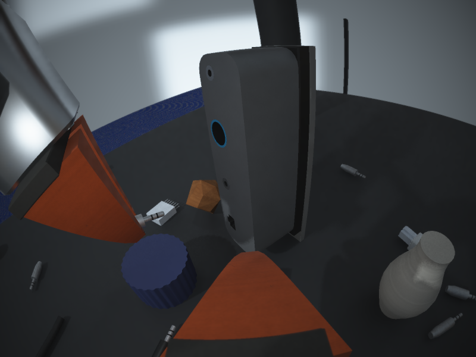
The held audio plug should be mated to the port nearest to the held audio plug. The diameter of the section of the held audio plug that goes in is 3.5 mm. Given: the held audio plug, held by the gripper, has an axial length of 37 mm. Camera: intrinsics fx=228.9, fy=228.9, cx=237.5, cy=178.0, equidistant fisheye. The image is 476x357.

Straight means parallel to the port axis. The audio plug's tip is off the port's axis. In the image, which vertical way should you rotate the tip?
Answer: Up
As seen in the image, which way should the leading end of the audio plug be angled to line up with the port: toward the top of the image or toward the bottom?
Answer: top
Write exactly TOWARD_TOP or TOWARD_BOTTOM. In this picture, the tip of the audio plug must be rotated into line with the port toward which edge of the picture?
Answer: TOWARD_TOP
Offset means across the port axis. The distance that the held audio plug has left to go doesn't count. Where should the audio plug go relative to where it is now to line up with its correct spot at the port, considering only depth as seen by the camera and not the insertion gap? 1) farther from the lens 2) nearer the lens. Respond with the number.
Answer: 2
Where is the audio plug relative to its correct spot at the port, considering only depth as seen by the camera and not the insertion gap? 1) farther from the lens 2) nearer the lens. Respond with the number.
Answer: 1
